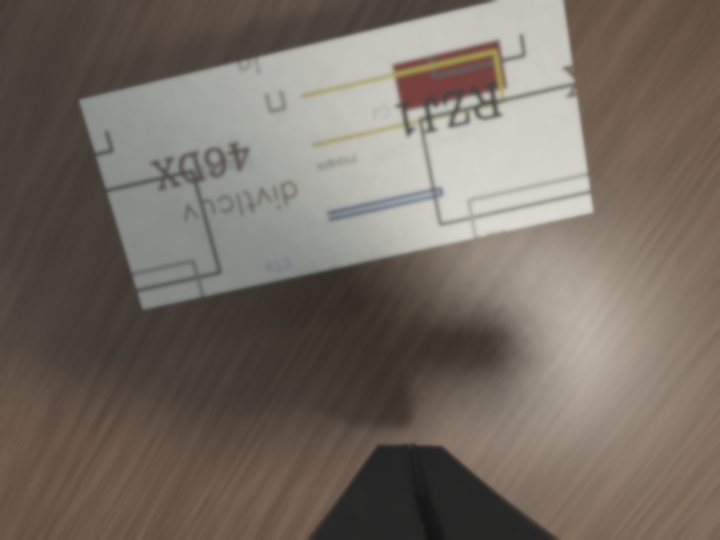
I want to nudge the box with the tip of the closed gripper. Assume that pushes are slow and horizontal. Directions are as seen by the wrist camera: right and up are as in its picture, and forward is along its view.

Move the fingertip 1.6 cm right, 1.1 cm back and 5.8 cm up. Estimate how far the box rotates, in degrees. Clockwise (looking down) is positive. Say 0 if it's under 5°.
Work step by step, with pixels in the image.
The push goes from (409, 457) to (505, 161).
In the image, it goes mostly up.
The center of mass is at (342, 157).
The push's line passes right of the center of mass.
Pushing up, right of the center of mass, turns it counterclockwise.
Answer: -23
